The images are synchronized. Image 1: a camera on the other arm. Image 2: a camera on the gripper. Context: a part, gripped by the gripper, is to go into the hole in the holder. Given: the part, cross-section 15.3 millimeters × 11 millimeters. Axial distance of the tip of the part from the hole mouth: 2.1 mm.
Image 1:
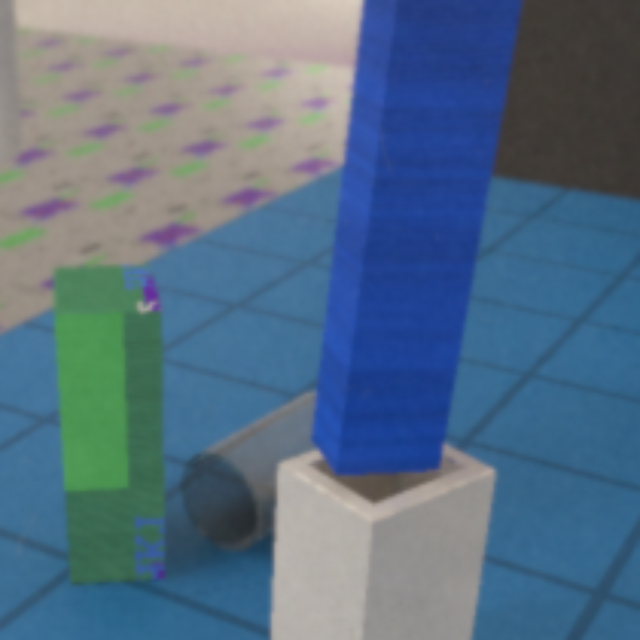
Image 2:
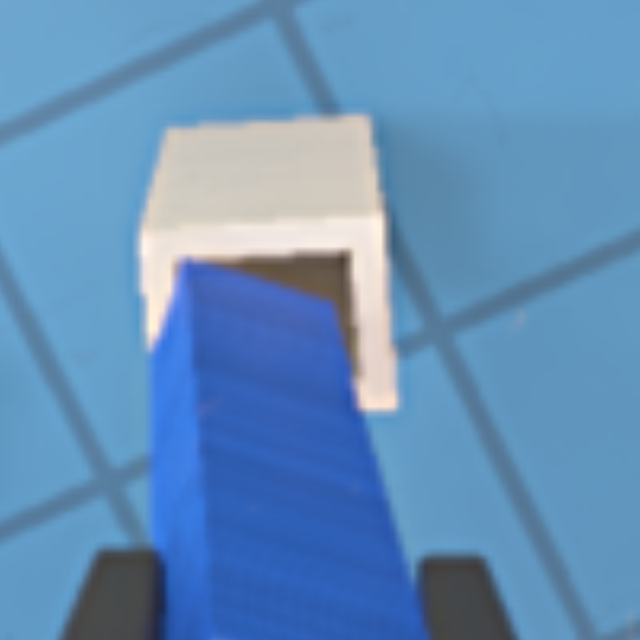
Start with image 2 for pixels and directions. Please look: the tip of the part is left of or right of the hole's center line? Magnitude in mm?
3 mm left

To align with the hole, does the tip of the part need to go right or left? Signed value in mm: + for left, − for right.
-3

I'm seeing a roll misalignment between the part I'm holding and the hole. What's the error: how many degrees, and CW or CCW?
23° CW

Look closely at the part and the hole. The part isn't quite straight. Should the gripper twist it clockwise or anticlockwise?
anticlockwise

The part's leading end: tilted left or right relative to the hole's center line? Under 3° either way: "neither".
left

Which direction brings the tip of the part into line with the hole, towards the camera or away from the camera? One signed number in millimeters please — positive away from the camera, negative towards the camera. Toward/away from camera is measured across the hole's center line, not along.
0
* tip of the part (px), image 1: (373, 457)
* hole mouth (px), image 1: (387, 465)
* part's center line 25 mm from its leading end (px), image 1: (398, 288)
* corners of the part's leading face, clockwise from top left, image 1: (315, 444), (407, 440), (433, 471), (337, 476)
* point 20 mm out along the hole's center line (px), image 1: (399, 336)
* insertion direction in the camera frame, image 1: [-0.01, 0.87, 0.50]
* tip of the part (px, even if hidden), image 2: (240, 328)
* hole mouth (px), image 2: (268, 321)
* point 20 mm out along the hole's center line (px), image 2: (265, 387)
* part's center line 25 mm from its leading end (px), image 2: (252, 415)
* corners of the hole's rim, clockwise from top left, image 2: (176, 262), (351, 251), (360, 379), (186, 389)
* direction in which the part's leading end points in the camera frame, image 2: [-0.03, -0.12, 0.99]
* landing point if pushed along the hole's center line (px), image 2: (240, 322)
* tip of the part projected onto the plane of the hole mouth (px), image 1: (372, 470)

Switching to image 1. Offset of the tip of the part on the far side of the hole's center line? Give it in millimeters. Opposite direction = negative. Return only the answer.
-2

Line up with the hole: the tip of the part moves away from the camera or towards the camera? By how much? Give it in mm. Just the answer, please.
2 mm away
